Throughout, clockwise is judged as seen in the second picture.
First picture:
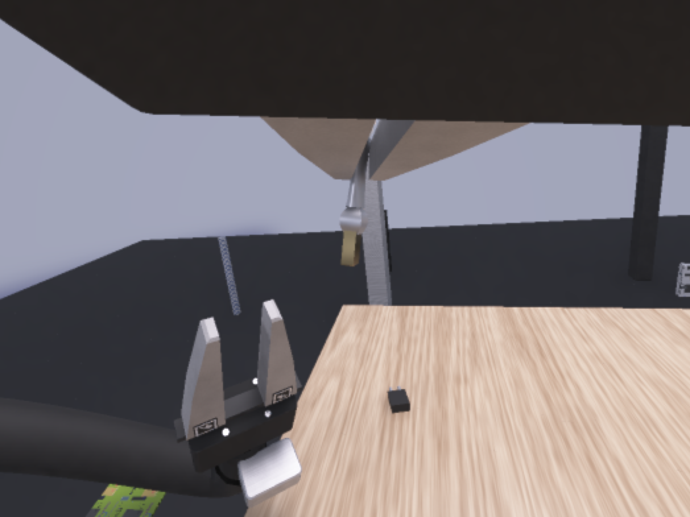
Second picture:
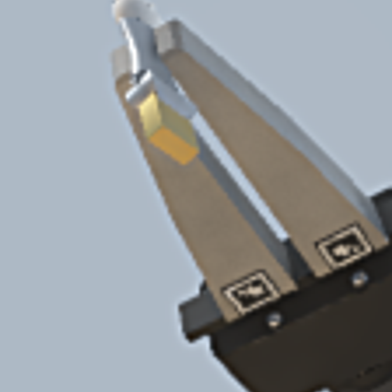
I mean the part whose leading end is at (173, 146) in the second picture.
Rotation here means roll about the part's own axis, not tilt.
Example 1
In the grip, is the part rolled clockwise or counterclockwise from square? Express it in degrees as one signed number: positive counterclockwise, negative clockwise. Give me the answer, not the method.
+16
